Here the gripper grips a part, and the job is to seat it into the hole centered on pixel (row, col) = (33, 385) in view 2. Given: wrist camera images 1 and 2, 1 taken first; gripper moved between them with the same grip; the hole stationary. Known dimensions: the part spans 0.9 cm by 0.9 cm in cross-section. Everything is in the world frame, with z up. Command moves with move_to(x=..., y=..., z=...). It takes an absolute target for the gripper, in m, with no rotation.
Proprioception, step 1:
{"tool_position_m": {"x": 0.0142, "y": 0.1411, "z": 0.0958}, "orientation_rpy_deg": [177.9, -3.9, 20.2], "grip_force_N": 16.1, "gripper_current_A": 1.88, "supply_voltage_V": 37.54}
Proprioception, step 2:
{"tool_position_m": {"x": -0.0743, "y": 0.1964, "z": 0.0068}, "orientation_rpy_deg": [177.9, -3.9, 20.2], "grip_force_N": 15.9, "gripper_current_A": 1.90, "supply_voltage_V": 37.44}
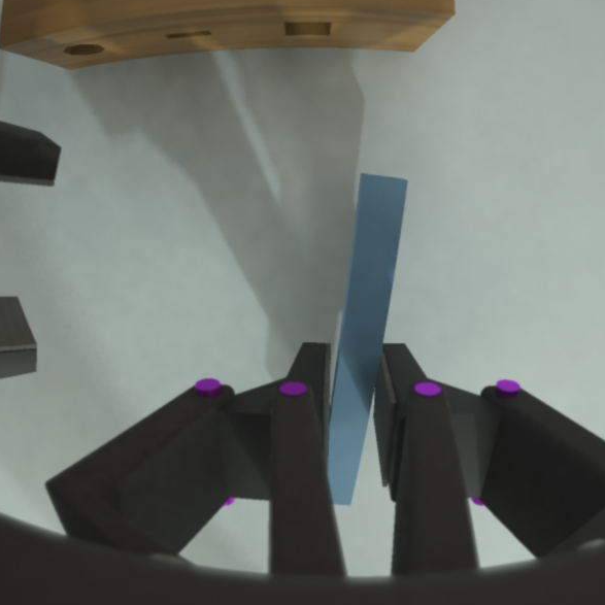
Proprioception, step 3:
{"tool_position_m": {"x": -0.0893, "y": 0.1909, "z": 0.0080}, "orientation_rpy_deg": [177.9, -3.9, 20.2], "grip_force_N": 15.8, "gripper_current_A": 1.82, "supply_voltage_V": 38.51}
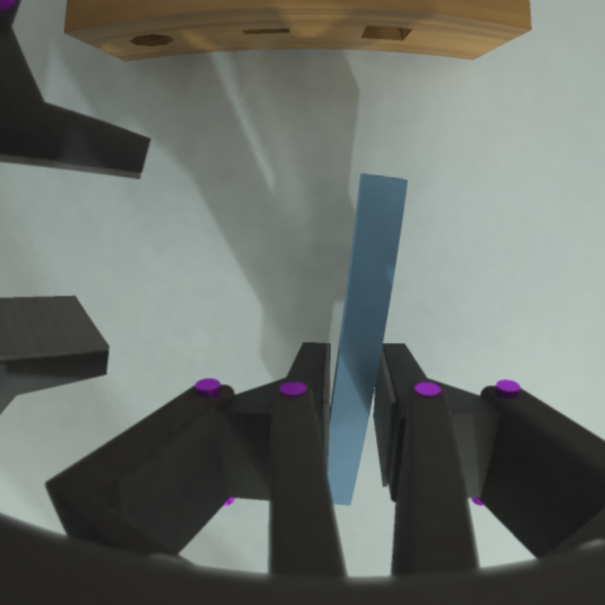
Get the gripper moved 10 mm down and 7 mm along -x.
move_to(x=-0.0963, y=0.1909, z=-0.0020)
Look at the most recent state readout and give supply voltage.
38.51 V
